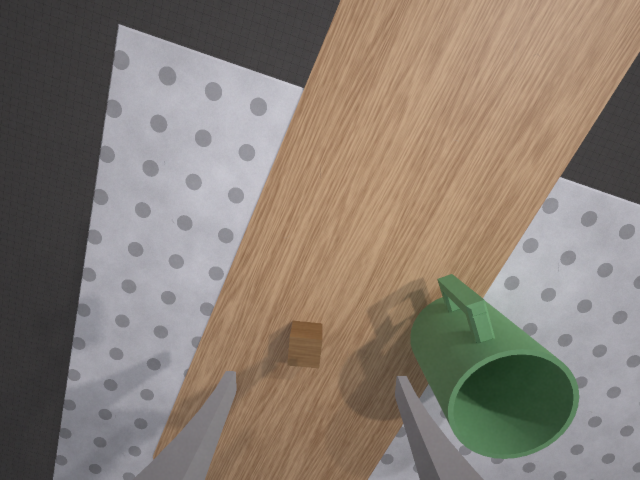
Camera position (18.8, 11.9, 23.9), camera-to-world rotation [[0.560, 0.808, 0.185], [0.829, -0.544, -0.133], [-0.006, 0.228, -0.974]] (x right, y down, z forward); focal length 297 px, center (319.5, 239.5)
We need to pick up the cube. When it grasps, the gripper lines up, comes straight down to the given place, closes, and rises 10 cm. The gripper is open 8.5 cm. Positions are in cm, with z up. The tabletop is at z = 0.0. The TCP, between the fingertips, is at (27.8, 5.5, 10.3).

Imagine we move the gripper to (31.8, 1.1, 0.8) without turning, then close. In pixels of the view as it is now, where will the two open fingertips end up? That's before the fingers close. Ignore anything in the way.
(255, 364) and (350, 366)

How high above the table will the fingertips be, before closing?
0.8 cm

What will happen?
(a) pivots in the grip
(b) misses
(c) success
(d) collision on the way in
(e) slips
b
